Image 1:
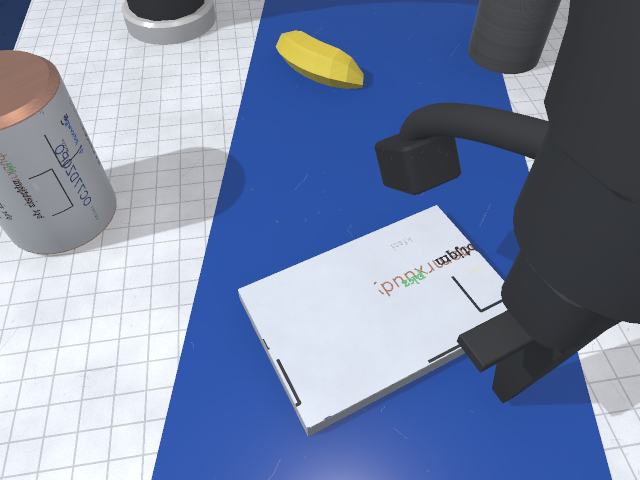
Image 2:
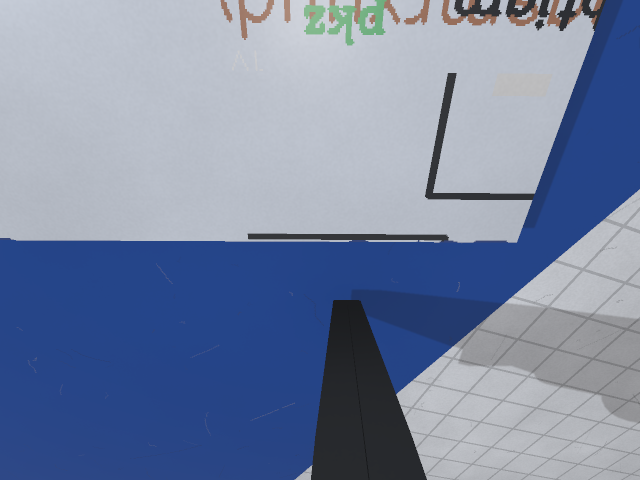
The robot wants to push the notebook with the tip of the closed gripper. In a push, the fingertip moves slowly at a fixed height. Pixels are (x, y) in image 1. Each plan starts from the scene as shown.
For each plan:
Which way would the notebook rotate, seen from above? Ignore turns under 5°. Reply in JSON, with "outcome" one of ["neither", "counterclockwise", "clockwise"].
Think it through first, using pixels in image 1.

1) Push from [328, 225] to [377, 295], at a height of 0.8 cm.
Center of mass: [380, 305]
Looking along the push, its line passes 0.1 cm left of the center of mass.
That leaves almost no lever to turn it.
Answer: {"outcome": "neither"}

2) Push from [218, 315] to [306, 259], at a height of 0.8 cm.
Center of mass: [380, 305]
Looking along the push, its line passes 5.4 cm left of the center of mass.
Pushing on the left turns it clockwise.
Answer: {"outcome": "clockwise"}
